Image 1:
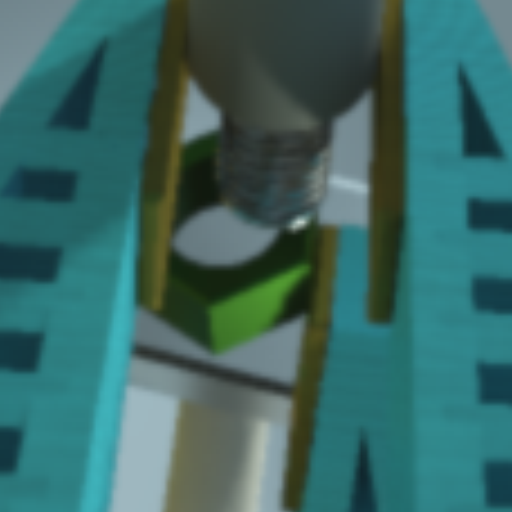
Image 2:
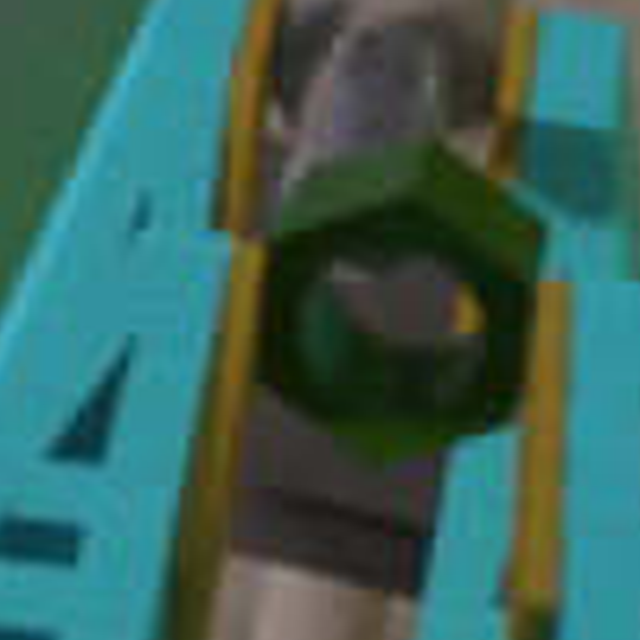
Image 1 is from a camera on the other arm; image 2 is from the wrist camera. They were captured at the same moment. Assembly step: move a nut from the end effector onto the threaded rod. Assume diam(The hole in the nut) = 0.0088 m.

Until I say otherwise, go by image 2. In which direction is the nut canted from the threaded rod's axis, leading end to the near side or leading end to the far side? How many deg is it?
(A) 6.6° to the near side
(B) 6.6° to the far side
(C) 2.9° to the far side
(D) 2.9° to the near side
B
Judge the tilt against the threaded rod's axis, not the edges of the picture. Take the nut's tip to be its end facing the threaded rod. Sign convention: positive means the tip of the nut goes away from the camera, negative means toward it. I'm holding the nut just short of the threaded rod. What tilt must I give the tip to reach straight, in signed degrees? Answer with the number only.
-6.6
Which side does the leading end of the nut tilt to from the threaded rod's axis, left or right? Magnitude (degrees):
4.7° right
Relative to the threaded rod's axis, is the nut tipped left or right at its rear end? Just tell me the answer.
Left
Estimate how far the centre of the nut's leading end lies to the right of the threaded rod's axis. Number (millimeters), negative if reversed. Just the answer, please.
3.4
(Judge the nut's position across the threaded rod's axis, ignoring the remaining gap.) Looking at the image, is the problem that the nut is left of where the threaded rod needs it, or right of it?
It's right of it.
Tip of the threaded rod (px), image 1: (273, 185)
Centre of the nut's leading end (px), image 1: (222, 208)
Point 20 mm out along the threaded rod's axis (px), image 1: (260, 359)
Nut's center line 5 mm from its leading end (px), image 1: (226, 246)
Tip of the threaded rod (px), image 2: (354, 219)
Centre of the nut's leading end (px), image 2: (414, 265)
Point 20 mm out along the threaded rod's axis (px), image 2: (296, 479)
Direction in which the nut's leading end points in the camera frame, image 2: [0.13, -0.25, 0.96]
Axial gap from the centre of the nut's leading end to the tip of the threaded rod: 2.9 mm
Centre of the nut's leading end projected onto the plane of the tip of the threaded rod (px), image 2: (421, 231)
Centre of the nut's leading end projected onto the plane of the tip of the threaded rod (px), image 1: (224, 181)
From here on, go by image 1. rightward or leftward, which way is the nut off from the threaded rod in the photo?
leftward
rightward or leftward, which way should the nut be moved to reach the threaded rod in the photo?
rightward
